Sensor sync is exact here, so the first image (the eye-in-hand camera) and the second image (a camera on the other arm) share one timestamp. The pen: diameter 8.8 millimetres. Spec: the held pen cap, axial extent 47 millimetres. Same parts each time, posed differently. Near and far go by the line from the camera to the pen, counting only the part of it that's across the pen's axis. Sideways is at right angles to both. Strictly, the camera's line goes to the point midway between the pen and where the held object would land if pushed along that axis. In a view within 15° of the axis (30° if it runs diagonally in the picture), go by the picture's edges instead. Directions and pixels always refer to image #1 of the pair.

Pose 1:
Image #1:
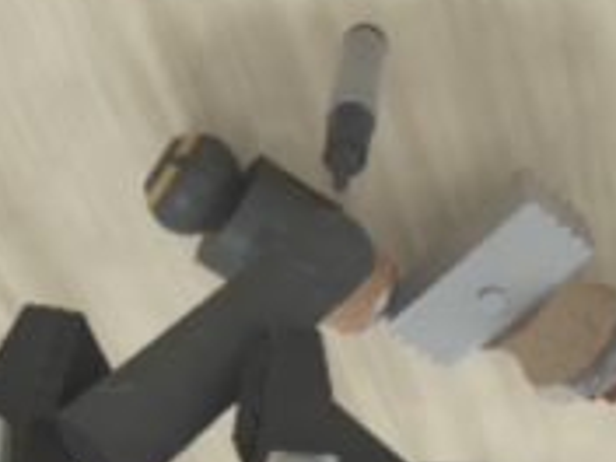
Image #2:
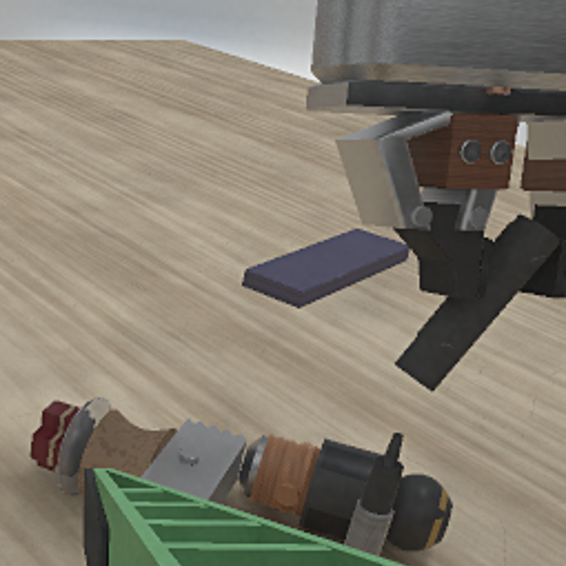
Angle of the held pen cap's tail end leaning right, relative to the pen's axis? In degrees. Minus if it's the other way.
-30
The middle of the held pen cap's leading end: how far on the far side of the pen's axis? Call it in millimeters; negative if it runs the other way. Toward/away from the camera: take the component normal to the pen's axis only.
-1.0
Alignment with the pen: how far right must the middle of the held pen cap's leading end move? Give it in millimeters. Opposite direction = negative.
-1.7
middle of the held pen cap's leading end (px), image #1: [342, 244]
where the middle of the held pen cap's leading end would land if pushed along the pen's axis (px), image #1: [351, 181]

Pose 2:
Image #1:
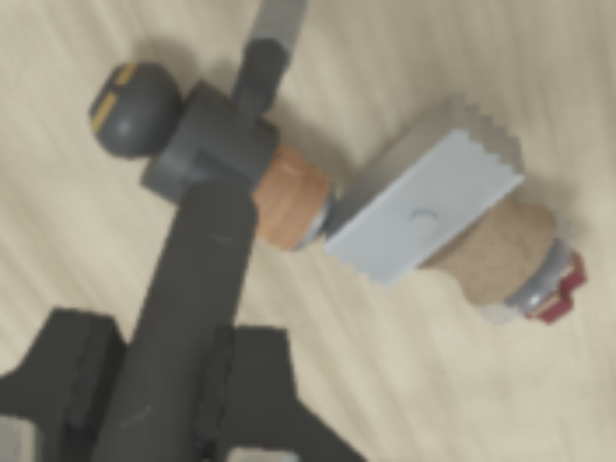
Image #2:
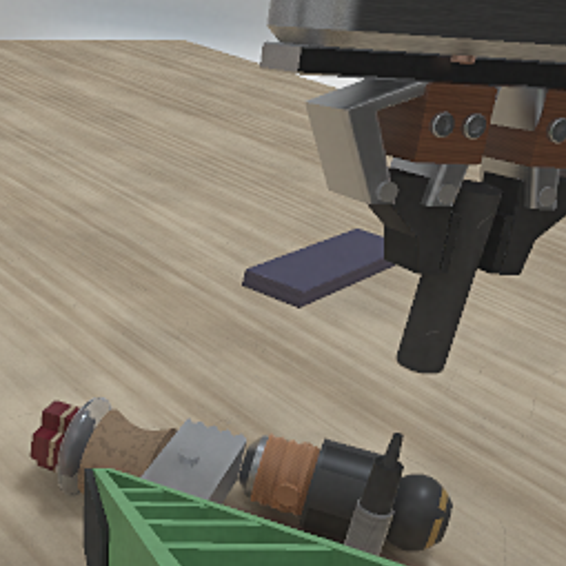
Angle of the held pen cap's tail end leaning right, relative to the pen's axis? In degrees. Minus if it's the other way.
0
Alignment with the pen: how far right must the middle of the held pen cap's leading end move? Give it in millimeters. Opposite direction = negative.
-0.5
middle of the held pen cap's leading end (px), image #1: [219, 210]
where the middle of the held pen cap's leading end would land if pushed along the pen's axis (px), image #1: [245, 127]

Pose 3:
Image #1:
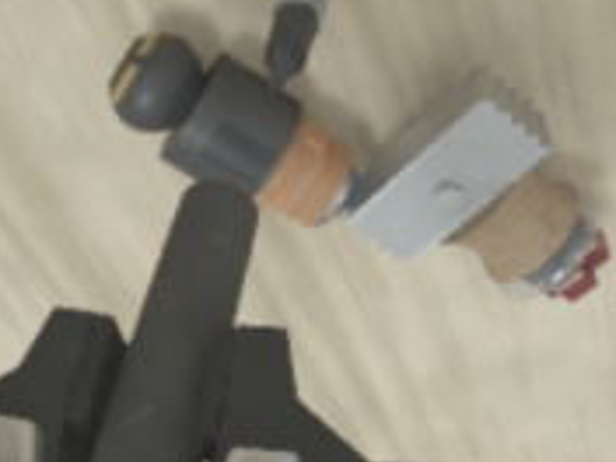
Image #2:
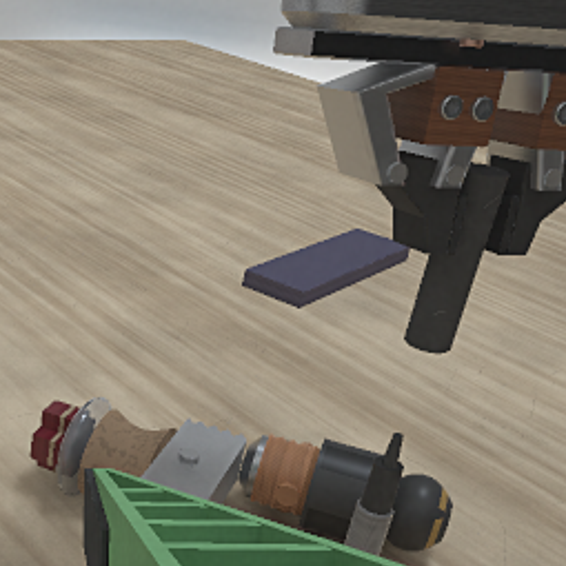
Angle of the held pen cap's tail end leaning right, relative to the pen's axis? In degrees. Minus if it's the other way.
0
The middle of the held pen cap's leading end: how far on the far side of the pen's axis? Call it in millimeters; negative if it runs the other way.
8.5
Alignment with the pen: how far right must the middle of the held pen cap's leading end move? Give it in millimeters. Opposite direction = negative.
2.8
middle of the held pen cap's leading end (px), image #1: [219, 210]
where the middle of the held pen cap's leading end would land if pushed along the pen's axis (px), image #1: [248, 119]

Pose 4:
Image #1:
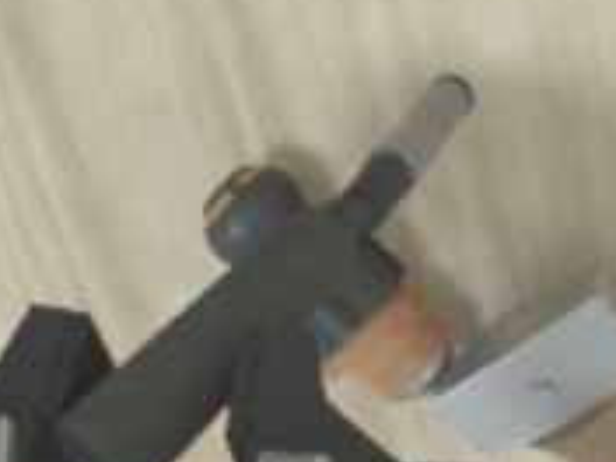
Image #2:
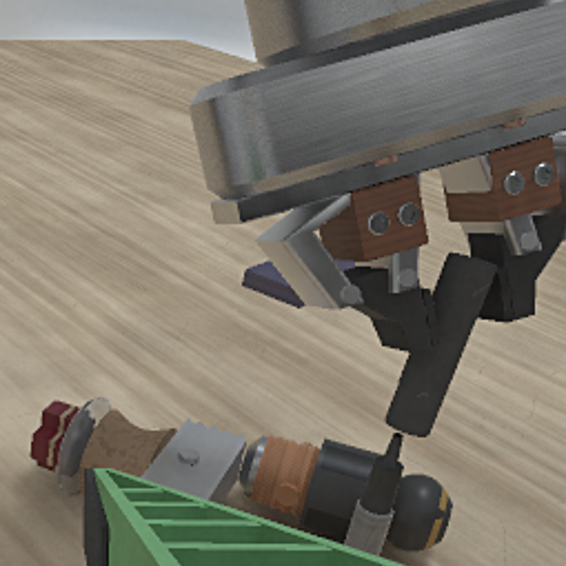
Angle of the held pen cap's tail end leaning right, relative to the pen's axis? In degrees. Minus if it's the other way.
-5
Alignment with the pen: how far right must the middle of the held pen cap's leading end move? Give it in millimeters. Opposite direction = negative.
1.4
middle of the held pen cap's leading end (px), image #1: [322, 242]
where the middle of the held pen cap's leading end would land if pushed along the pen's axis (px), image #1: [328, 234]

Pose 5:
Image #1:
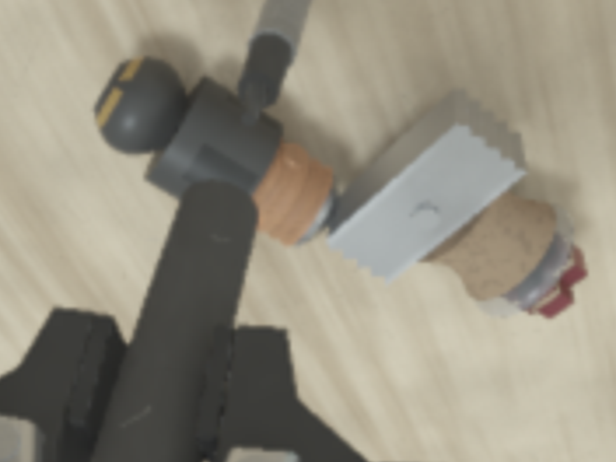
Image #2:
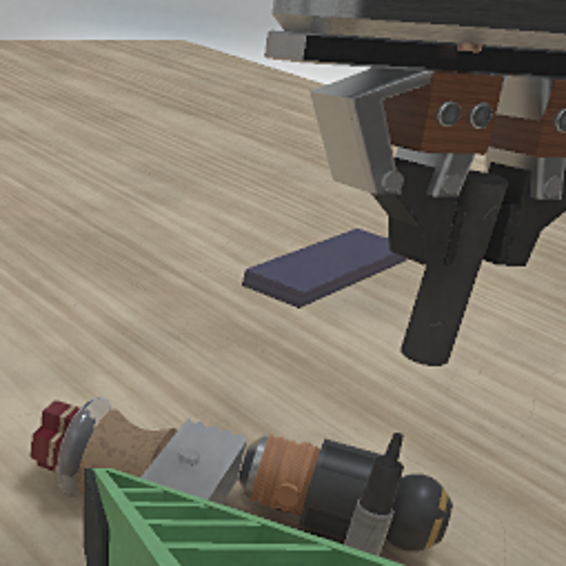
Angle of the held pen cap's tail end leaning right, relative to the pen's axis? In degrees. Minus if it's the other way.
0
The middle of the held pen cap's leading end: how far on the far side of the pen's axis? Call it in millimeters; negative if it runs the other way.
0.0
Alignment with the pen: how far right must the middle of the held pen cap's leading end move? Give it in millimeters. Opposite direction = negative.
0.0
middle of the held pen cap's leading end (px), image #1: [219, 210]
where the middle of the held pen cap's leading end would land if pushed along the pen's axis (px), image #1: [248, 119]

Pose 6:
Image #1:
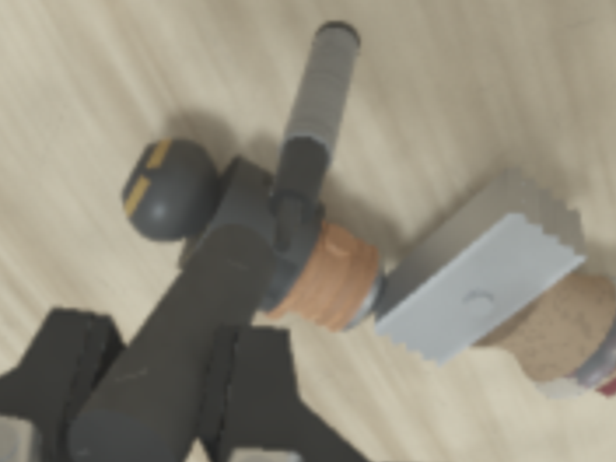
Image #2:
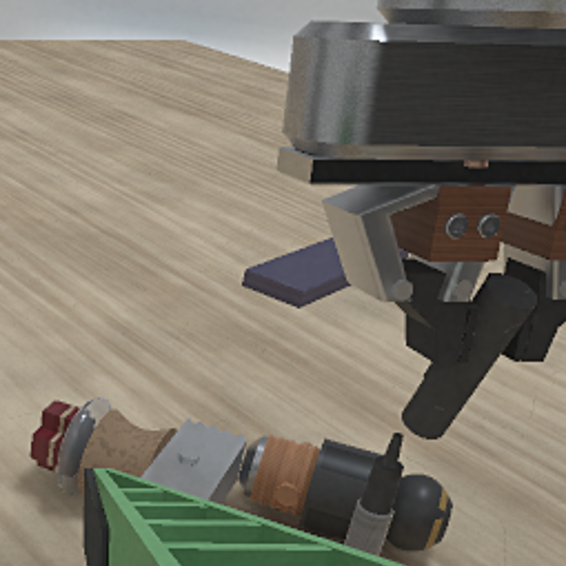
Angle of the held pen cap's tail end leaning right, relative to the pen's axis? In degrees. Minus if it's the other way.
-6
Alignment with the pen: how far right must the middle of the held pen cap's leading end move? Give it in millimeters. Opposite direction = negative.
5.8
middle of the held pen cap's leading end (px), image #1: [238, 259]
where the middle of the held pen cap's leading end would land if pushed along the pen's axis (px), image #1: [243, 242]
